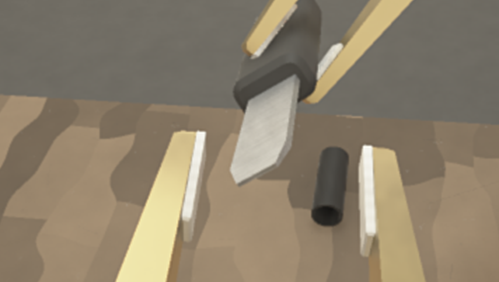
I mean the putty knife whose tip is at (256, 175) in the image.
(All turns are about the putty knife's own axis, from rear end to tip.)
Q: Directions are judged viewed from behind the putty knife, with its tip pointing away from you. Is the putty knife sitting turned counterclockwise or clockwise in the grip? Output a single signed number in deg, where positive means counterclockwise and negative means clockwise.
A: 17

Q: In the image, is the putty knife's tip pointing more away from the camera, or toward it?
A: toward

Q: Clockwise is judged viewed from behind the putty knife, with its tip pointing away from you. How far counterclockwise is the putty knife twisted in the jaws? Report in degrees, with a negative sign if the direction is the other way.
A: 17

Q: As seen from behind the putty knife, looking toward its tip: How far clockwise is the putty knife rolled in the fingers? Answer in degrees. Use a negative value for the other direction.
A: -17

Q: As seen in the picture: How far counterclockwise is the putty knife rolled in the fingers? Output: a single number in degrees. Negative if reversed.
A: -17
